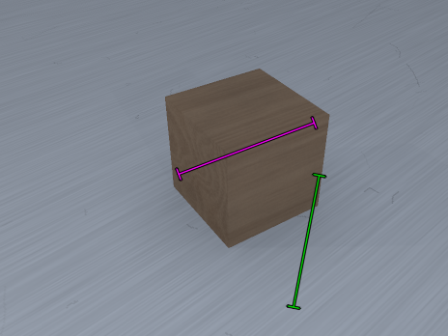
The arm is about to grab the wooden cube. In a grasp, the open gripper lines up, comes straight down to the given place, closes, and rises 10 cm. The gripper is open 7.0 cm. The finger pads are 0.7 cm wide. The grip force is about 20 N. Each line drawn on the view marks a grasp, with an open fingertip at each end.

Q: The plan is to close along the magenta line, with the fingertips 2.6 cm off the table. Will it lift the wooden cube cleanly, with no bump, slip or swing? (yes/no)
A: yes
